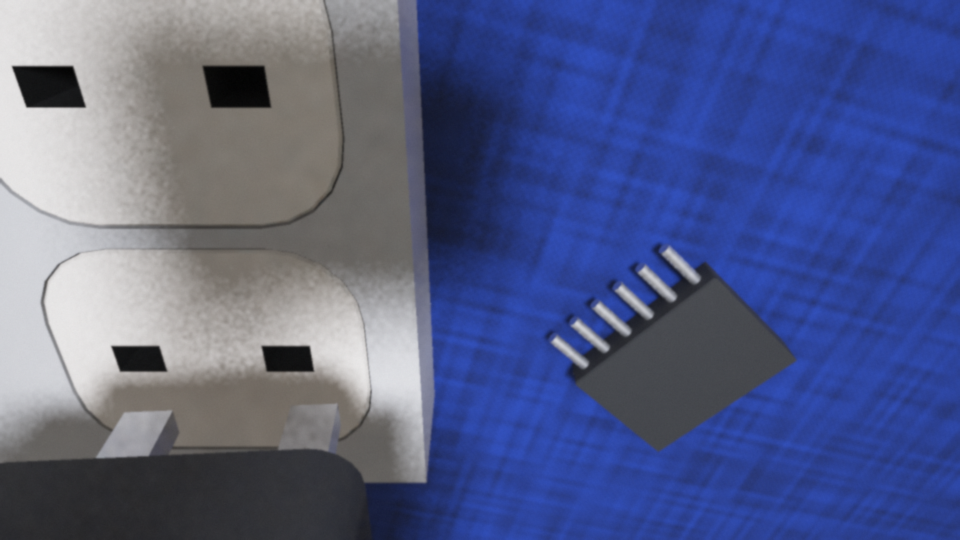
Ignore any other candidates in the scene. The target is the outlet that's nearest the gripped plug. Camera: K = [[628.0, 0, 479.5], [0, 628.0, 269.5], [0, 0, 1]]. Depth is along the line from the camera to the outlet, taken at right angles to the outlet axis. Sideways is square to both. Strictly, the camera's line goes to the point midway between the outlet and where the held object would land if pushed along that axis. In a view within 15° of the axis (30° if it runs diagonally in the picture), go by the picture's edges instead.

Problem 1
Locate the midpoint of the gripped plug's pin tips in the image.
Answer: (235,416)
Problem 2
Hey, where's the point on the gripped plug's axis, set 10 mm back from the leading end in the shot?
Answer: (213,472)
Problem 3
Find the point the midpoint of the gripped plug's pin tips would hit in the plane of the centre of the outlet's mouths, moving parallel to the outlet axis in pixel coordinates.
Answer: (256,374)
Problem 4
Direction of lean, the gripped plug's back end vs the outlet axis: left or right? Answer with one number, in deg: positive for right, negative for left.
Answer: 3
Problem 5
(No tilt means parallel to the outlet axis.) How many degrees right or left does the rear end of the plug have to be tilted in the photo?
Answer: 3° left.
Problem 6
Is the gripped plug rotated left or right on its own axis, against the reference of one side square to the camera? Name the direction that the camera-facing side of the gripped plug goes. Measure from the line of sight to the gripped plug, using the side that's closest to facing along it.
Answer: Left
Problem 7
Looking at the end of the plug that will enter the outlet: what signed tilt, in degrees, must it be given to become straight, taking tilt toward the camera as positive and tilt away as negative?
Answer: 2°
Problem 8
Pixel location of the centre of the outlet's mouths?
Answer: (213,358)
